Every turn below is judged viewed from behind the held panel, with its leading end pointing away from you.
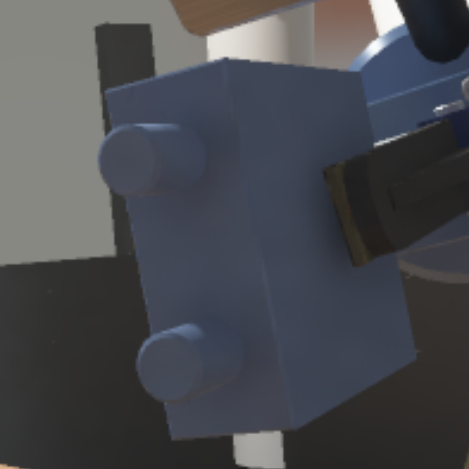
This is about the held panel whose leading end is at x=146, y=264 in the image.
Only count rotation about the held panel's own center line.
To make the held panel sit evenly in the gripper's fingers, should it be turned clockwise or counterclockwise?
clockwise
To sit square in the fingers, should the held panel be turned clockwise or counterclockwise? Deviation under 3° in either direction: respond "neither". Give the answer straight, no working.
clockwise
